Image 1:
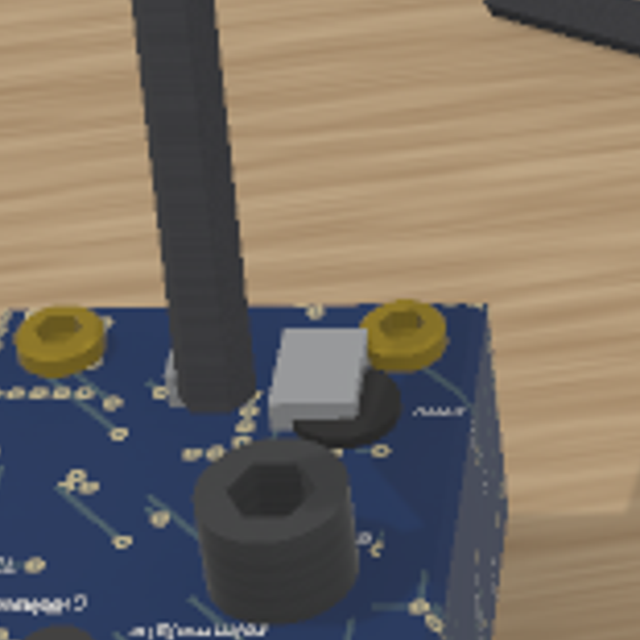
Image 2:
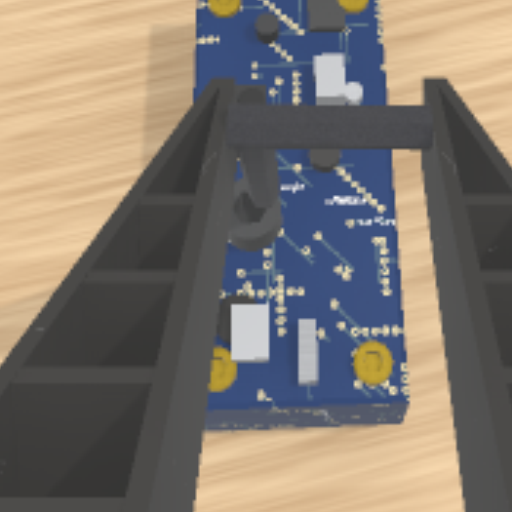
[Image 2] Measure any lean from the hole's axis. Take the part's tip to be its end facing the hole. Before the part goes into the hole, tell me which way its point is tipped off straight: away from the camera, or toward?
Away

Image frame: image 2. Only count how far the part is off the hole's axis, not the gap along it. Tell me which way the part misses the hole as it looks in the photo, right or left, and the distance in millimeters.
Right, 2.5 millimeters

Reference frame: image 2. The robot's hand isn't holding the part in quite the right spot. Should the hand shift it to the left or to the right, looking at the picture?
It should shift it to the left.

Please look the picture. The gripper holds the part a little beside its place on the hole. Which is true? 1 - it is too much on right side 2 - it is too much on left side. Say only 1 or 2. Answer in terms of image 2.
1
